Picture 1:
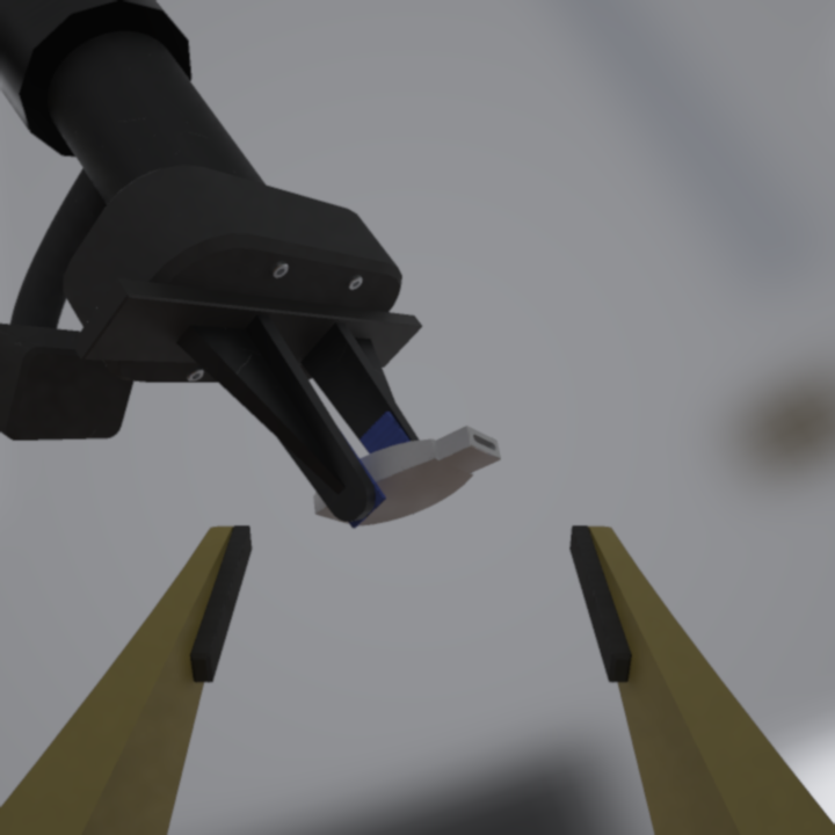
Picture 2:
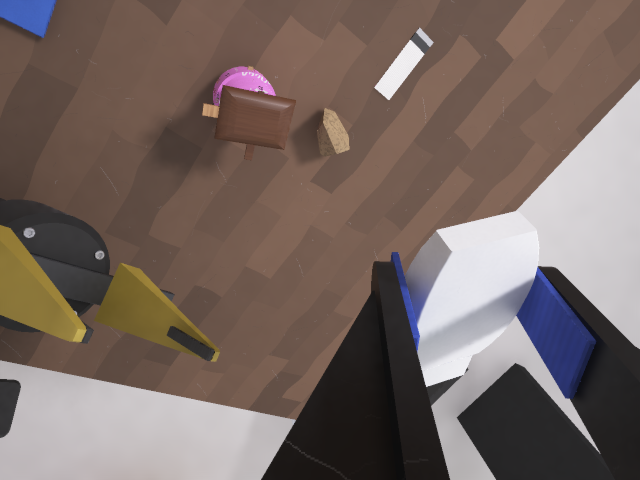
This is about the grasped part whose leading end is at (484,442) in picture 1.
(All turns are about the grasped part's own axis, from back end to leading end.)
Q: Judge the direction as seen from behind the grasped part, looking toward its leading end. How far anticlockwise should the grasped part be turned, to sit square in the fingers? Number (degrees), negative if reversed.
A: -20
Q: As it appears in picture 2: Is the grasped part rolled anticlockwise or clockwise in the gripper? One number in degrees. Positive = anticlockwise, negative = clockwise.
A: 20
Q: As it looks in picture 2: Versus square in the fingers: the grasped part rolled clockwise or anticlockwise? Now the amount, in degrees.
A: anticlockwise, 20°
